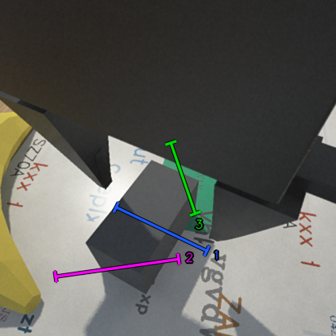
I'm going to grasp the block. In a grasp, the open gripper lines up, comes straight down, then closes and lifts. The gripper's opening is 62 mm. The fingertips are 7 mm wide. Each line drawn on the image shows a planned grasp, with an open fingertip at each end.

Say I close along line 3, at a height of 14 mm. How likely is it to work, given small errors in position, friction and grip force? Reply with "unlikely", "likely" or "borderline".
unlikely
